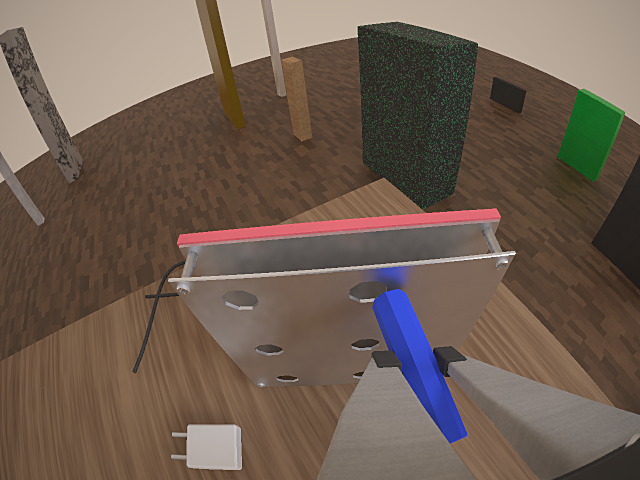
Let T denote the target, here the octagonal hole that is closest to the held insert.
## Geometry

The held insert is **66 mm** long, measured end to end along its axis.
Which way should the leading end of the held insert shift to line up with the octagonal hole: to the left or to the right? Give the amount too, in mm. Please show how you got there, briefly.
Tip at [388, 299], octagonal hole at [368, 292]
Gap along the axis ≈ 3.2 mm
Pushed straight in, it lands at [387, 293]
Its miss has a component of 19.0 px to the right
Scale that way ≈ 2.29 px/mm
Offset = 19.0 / 2.29 = 8.3 mm
So: 8.3 mm left

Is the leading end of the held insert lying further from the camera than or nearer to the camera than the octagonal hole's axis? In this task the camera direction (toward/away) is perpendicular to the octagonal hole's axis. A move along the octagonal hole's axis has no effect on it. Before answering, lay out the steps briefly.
Tip at [388, 299], octagonal hole at [368, 292]
Gap along the axis ≈ 3.2 mm
Pushed straight in, it lands at [387, 293]
Its miss has a component of 3.7 px further from the camera
Scale that way ≈ 1.22 px/mm
Offset = 3.7 / 1.22 = 3.0 mm
So: further

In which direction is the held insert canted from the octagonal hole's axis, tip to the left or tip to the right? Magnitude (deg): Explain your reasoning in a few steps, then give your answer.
Tip at [388, 299]
50 mm back along its center line: [432, 406]
If it were straight, that would be at [404, 413]
The difference has a component of 29.0 px to the right
At about 2.72 px/mm, that's 29.0 / 2.72 = 10.7 mm
Its tail end leans asin(10.7 / 50) = 12° that way, so its tip points to the left
So: 12° left

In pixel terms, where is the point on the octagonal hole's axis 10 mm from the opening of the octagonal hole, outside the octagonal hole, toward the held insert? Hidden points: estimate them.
[370, 312]

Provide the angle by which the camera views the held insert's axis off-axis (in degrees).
63

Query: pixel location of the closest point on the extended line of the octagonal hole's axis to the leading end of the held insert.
[368, 298]
